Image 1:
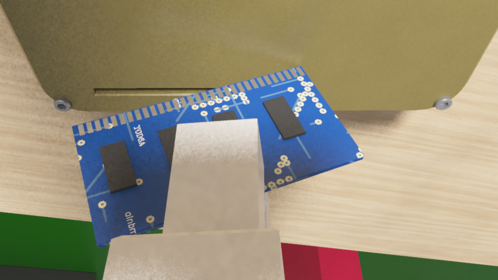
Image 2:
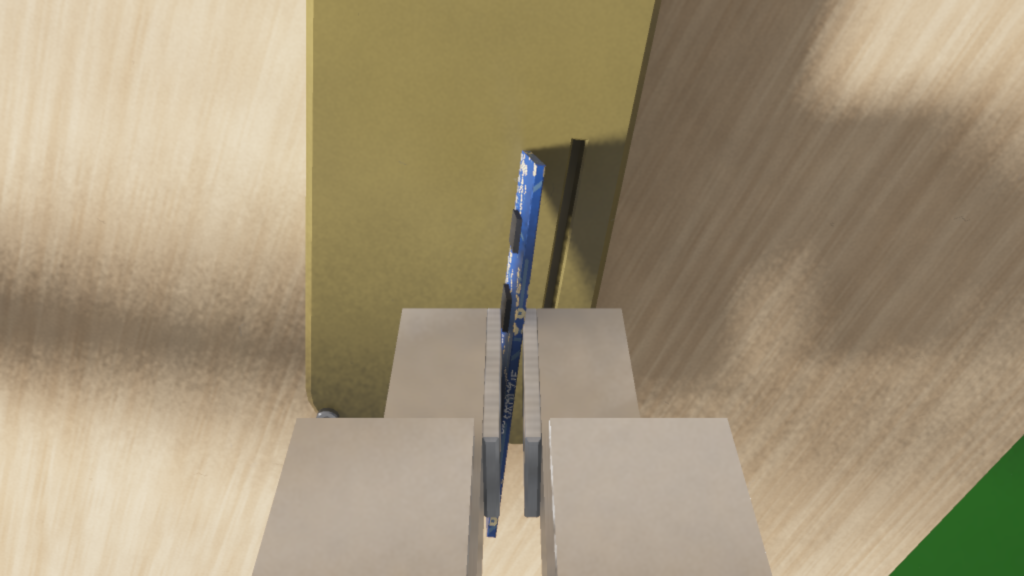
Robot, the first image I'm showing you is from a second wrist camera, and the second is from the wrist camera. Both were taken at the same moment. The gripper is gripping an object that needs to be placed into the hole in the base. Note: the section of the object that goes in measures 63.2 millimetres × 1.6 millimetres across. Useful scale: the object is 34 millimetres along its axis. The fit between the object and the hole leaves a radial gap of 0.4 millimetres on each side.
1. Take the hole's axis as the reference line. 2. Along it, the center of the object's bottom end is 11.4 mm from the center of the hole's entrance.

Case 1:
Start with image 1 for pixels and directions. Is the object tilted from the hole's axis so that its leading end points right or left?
left

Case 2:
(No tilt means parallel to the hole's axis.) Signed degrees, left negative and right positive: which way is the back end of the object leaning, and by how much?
+21°

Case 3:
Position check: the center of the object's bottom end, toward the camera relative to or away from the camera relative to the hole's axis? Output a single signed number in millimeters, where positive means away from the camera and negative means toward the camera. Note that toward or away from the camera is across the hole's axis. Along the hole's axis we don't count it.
-10.2

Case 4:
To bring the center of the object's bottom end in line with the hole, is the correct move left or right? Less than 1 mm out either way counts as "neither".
right

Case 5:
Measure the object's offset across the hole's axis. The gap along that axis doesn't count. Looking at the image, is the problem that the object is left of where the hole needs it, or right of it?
It's left of it.

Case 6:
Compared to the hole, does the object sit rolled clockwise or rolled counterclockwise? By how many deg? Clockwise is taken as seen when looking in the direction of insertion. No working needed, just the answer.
1° clockwise

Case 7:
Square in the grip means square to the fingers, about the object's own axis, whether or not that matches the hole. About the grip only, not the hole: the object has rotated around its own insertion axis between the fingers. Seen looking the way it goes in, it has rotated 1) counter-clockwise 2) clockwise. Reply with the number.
2

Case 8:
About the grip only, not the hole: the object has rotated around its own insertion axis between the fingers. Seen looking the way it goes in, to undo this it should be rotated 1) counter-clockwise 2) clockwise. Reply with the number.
1

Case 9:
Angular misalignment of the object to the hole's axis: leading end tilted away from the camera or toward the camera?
away

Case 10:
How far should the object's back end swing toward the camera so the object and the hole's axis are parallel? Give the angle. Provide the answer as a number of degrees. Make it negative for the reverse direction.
-4
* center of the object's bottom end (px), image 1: [194, 95]
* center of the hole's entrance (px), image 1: [201, 91]
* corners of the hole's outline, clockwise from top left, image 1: [94, 89], [306, 88], [305, 94], [96, 94]
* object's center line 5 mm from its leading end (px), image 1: [200, 108]
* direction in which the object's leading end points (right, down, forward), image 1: [-0.38, -0.73, 0.57]
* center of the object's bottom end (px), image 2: [505, 309]
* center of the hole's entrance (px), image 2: [554, 280]
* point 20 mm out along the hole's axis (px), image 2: [560, 337]
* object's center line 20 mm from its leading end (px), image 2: [510, 336]
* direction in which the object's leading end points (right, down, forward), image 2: [-0.05, -0.21, 0.98]
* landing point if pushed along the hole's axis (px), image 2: [505, 278]
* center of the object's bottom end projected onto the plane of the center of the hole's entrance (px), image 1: [196, 66]
